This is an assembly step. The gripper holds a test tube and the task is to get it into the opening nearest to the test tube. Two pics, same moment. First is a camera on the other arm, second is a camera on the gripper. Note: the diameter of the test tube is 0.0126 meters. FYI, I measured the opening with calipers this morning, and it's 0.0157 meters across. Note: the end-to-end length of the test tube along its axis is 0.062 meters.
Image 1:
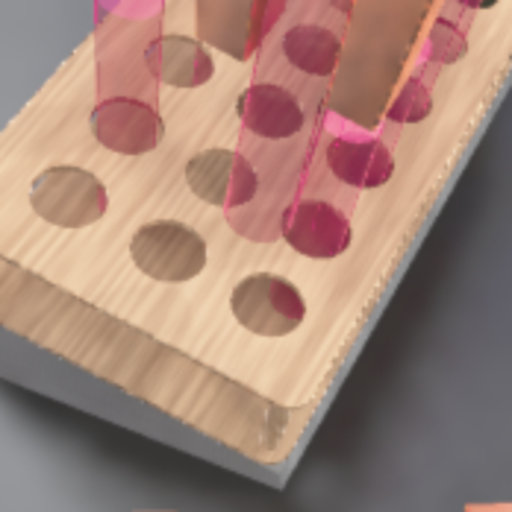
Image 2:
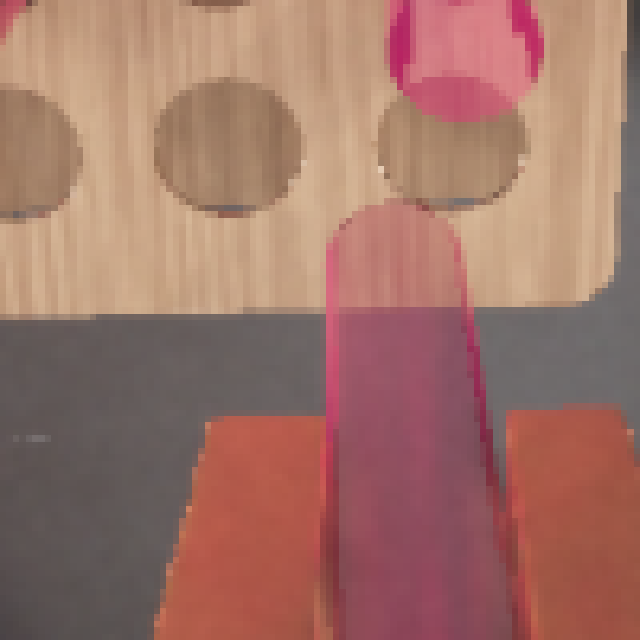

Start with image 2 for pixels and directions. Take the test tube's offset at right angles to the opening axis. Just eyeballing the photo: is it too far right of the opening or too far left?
It's too far left.

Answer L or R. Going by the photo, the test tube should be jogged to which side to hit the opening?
R

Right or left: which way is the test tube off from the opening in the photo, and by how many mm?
Left, 6.0 mm

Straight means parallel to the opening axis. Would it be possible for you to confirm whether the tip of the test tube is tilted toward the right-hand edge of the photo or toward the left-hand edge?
It is tilted toward the left-hand edge.
